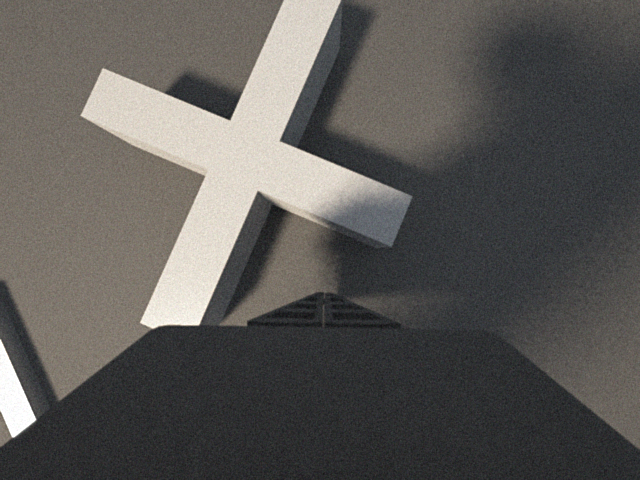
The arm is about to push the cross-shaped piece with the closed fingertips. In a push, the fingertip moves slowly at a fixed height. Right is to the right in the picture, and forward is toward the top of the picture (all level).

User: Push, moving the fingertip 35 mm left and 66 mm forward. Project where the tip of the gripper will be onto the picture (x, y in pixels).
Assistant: (251, 170)

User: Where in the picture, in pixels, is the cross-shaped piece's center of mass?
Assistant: (253, 167)

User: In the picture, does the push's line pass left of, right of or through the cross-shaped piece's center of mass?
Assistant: Through it

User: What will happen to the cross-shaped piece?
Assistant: It slides along with almost no turn.
